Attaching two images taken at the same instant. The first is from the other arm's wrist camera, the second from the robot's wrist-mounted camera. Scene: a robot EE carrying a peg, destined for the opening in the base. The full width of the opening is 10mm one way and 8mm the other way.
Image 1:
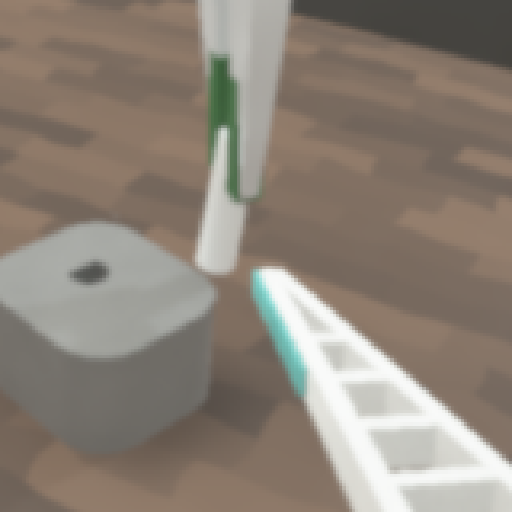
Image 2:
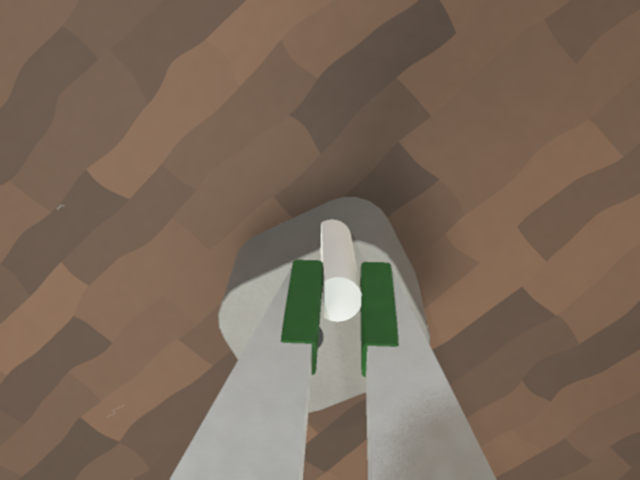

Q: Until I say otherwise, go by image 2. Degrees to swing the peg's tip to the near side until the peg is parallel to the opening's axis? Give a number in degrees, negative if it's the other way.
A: 5.4

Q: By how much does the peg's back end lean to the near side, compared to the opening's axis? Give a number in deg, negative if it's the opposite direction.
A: 5.4

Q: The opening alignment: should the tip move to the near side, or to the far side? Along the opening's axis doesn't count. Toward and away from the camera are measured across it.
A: far side

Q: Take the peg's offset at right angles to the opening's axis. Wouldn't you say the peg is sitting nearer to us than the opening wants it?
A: Yes

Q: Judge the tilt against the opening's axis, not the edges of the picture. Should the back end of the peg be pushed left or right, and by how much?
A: Left, 2.2°

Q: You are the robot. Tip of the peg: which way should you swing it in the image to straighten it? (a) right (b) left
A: a

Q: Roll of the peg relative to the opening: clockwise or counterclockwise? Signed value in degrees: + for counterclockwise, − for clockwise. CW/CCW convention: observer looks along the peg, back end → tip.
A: -27.8

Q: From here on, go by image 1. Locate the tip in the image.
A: (215, 262)

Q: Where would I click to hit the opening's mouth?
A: (89, 272)

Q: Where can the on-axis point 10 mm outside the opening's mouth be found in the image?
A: (88, 237)

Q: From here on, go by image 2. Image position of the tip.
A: (331, 237)

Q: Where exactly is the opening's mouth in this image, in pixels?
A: (304, 336)

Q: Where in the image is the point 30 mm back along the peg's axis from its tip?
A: (336, 287)

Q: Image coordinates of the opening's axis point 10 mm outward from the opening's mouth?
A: (302, 358)

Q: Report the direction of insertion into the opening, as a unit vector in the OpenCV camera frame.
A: [0.03, -0.42, 0.91]

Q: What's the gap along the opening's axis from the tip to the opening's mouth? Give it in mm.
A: 2.7 mm

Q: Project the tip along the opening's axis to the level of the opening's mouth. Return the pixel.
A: (331, 233)

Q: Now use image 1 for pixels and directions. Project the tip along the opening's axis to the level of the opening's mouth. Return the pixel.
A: (214, 272)

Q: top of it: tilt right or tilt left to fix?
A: left
